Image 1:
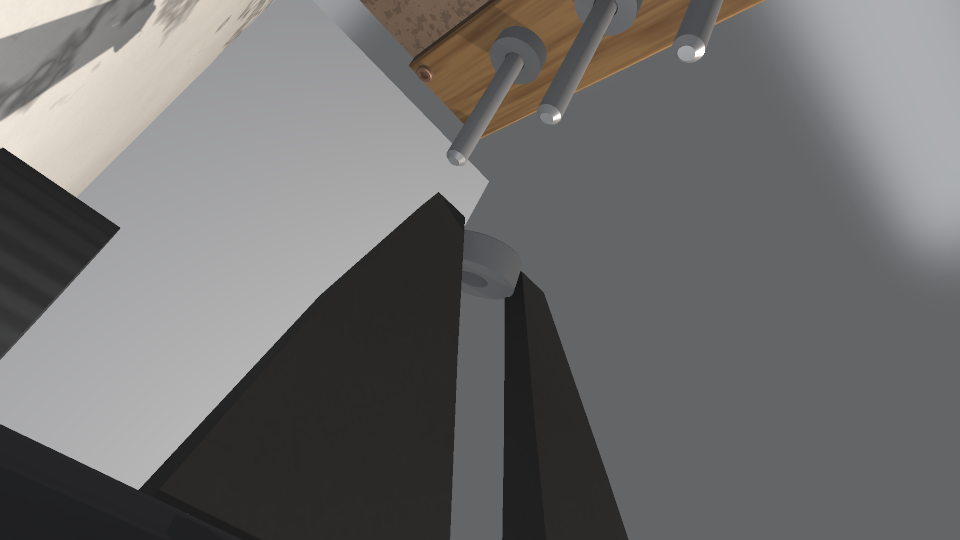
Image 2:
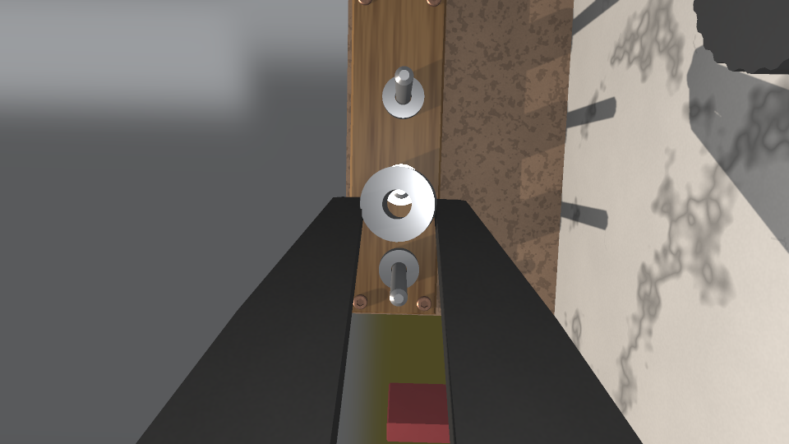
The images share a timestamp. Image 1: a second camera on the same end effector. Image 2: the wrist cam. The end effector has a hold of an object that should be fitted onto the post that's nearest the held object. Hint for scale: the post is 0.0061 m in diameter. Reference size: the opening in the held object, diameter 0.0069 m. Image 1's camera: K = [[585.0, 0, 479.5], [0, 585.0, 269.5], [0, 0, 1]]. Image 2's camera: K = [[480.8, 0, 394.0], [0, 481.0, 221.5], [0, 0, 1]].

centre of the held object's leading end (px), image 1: [480, 252]

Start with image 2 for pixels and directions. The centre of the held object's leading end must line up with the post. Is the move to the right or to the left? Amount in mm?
0 mm

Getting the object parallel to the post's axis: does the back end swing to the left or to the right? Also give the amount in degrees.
9° right

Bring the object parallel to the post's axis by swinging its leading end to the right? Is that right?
no
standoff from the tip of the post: 41 mm
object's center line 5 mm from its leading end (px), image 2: [397, 204]
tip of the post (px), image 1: [546, 118]
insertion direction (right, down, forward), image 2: [0.01, -0.11, 0.99]
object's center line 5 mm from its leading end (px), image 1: [473, 273]

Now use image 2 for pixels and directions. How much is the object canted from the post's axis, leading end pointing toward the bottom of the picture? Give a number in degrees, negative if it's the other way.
1
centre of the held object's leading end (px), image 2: [401, 203]
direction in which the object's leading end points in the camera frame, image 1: [0.30, -0.87, 0.38]
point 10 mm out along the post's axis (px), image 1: [531, 147]
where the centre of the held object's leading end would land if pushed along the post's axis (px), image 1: [551, 116]

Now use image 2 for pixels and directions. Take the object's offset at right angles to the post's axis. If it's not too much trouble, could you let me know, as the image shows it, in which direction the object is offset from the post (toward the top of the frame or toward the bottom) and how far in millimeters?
Toward the bottom of the frame, 1 mm
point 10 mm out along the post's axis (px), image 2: [401, 191]
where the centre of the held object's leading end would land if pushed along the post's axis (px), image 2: [400, 194]
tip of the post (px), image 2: [401, 189]
